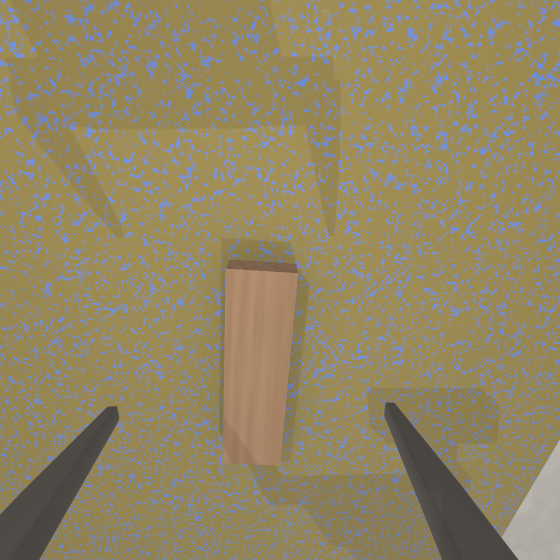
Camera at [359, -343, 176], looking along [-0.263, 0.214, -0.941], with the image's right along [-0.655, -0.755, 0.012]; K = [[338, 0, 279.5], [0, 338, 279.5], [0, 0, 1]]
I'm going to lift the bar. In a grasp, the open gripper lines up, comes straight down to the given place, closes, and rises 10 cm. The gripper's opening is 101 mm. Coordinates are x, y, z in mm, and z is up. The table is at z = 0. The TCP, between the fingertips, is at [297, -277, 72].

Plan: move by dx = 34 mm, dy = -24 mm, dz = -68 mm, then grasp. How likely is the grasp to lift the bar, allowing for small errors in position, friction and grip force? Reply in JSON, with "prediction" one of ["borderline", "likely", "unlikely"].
{"prediction": "unlikely"}
